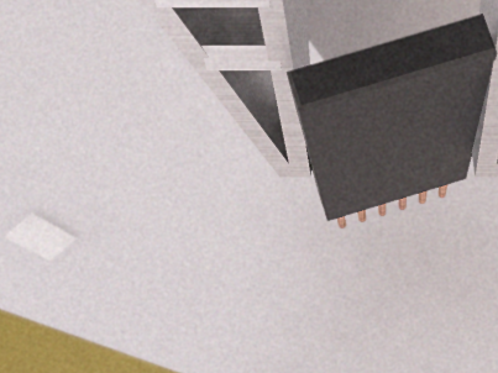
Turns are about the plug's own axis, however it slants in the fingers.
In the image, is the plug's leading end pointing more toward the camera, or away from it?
away
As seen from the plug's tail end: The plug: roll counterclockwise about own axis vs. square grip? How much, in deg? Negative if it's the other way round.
18
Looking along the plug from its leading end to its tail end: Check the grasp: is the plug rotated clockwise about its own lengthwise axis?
yes
